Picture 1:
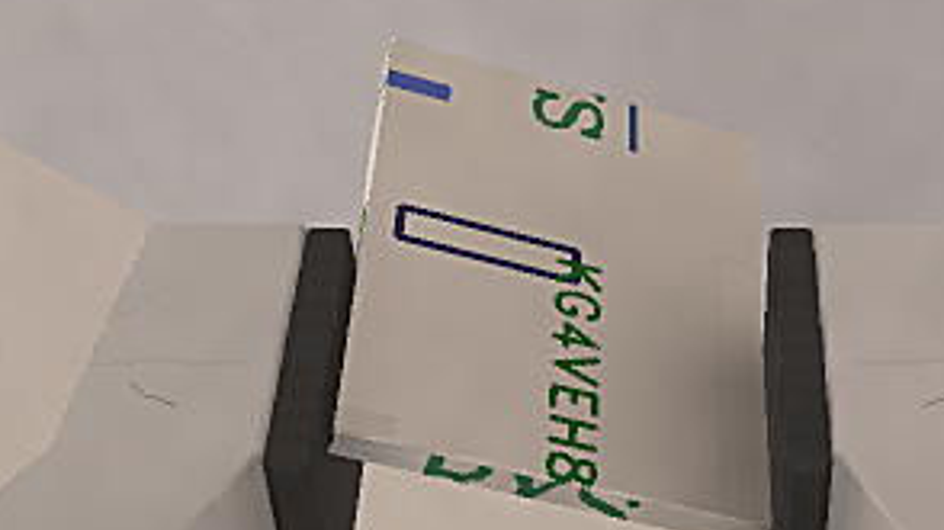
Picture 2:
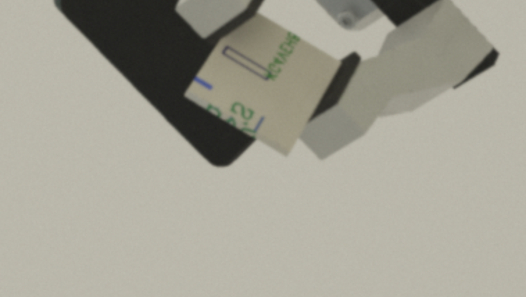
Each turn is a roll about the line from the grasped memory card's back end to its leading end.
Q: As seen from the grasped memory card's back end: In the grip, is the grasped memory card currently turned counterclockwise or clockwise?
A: Clockwise
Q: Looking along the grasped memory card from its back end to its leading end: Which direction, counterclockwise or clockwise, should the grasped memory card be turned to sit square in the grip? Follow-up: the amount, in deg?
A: Counterclockwise, 20 deg
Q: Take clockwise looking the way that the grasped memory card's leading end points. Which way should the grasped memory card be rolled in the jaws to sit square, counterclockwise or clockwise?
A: Counterclockwise
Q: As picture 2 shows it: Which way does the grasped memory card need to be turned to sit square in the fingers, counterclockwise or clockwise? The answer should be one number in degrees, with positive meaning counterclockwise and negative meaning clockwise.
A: -20
